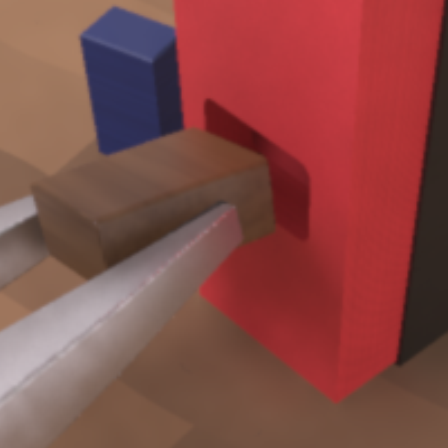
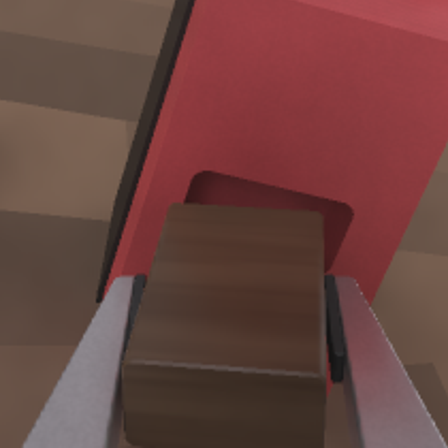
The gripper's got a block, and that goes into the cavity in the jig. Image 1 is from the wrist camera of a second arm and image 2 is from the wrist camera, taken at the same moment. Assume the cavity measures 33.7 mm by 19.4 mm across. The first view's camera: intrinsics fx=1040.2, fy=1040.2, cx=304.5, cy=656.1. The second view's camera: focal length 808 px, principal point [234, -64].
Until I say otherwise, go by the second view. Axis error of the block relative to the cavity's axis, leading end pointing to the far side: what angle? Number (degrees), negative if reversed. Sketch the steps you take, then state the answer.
If it were straight, the block would be seen about 42° from end-on
It's seen about 36° from end-on
Its tail end leans 42 - 36 = 6° to the near side, so its leading end points to the far side
=> 6
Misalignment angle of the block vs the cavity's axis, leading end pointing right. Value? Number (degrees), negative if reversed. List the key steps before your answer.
Leading end at [244, 241]
30 mm back along its center line: [229, 357]
If it were straight, that would be at [249, 373]
The difference has a component of 18.3 px left
At about 6.15 px/mm, that's 18.3 / 6.15 = 3.0 mm
Its tail end leans asin(3.0 / 30) = 6° that way, so its leading end points right
=> 6
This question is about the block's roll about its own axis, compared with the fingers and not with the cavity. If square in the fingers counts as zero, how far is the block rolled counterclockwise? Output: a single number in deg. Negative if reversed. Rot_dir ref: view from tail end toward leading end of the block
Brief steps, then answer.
Across its leading end, its midline runs from [168, 236] to [322, 246]
Square in the fingers, that would run from [168, 237] to [322, 245]
So it's rolled about 0°
=> 0
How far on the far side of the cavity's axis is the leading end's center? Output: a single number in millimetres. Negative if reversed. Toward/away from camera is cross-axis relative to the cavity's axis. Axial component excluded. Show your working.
The second view: leading end at [244, 241], cavity at [263, 224]
The first view: leading end at [234, 178], cavity at [256, 170]
Let g be the gap along the axis, d the offset away from the second view's camera, and s the offset to the right in the second view
s ≈ -3.8 mm
In the second view it looks 2.9 mm out along the axis: 0.66 g + 0.75 d + 0.01 s = 2.9
In the first view it looks -0.9 mm across the axis (down is positive): 0.91 d + 0.42 s = -0.9
Solving: g = 3.6 mm, d = 0.8 mm
=> 0.8
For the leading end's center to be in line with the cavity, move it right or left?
right
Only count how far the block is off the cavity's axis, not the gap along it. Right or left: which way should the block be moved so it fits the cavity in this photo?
right
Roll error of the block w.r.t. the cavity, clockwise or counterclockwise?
counterclockwise
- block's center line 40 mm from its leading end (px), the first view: [73, 238]
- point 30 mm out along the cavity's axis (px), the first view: [149, 233]
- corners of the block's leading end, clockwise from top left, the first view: [192, 124], [268, 157], [277, 234], [203, 197]
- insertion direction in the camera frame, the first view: [0.72, -0.60, 0.34]
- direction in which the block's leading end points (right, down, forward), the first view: [0.81, -0.47, 0.36]
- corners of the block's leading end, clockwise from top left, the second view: [168, 201], [323, 210], [320, 281], [169, 271]
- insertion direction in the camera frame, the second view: [-0.01, -0.37, 0.93]
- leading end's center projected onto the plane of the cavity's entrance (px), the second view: [244, 228]
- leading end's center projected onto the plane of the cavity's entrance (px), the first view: [246, 171]
